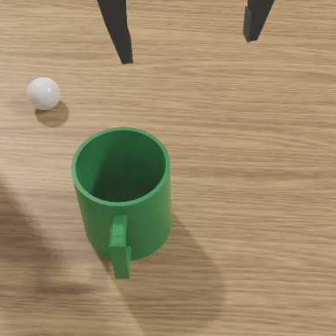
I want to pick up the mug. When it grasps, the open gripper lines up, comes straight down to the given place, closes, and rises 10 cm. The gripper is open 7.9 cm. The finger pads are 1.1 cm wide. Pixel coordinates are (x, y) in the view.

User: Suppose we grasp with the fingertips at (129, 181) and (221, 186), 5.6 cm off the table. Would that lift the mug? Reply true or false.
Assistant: true
